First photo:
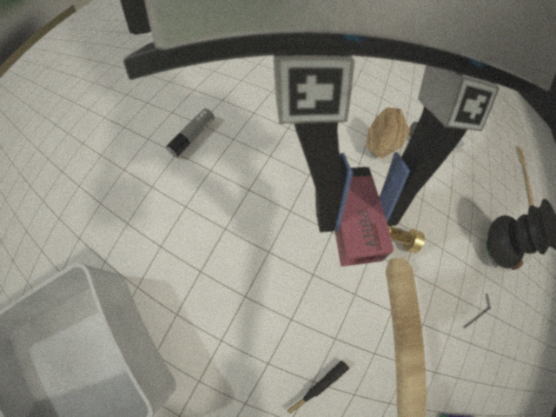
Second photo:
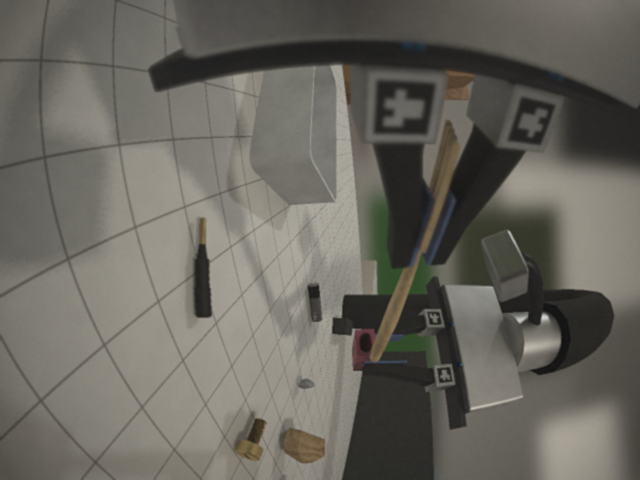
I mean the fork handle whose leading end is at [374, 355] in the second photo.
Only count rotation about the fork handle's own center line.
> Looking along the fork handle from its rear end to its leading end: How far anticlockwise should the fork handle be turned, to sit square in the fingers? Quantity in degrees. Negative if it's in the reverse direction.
+18

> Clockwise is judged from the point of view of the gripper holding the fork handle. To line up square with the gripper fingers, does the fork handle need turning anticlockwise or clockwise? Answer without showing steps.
Anticlockwise

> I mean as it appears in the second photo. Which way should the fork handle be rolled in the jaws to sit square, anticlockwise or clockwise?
Anticlockwise

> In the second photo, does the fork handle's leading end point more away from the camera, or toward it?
Away

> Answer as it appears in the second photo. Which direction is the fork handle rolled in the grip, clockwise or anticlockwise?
Clockwise
